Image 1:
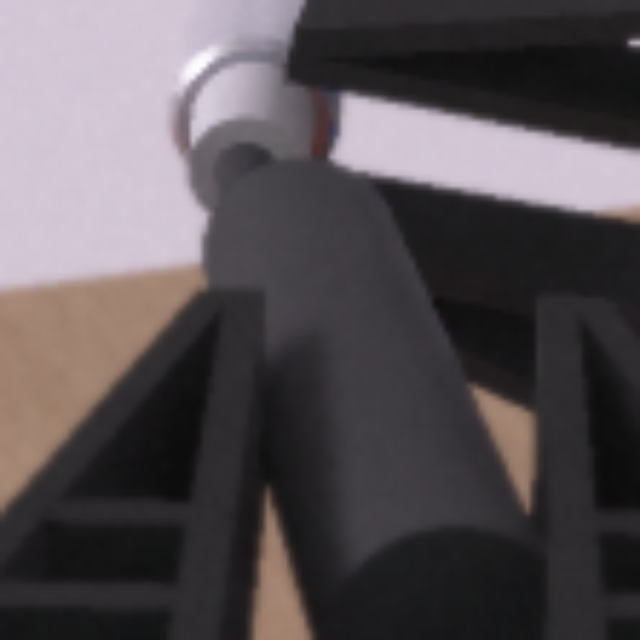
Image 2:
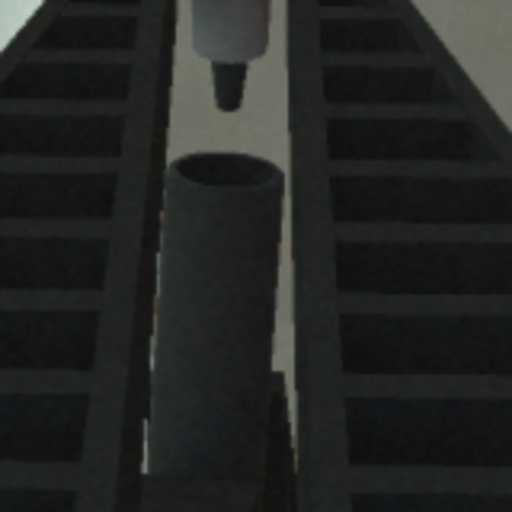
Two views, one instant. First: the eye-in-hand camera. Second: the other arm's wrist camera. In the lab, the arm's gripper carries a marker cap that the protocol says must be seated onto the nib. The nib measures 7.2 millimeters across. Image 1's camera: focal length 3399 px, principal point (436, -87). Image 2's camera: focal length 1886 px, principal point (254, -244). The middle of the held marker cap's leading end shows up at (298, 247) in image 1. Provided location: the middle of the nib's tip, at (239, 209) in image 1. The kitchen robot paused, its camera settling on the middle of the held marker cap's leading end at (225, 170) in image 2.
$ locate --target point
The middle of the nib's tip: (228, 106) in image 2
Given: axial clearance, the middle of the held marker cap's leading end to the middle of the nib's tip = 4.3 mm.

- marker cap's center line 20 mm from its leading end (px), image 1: (354, 397)
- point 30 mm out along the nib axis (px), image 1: (198, 446)
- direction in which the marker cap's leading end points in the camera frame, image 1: [-0.17, -0.26, 0.95]
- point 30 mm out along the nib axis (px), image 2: (222, 402)
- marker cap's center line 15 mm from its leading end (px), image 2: (214, 337)
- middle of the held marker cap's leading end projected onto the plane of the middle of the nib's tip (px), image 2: (226, 124)
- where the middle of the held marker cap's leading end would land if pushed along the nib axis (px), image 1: (302, 217)

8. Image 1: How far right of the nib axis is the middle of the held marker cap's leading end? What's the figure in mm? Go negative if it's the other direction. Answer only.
+3.4

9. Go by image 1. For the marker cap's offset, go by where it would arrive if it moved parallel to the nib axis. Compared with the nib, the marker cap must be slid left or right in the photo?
Left

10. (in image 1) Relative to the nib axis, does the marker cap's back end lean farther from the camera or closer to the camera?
closer

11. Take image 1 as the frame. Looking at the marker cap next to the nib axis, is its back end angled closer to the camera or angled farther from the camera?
closer

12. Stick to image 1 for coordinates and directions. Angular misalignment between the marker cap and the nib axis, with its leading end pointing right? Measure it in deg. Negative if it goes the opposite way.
-9.9

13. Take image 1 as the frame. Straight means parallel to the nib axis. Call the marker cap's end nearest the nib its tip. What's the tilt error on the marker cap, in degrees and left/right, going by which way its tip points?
9.9° left

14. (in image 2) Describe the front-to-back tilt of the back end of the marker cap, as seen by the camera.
Leaning toward the camera

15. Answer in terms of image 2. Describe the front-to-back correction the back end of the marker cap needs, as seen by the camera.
Leaning away from the camera
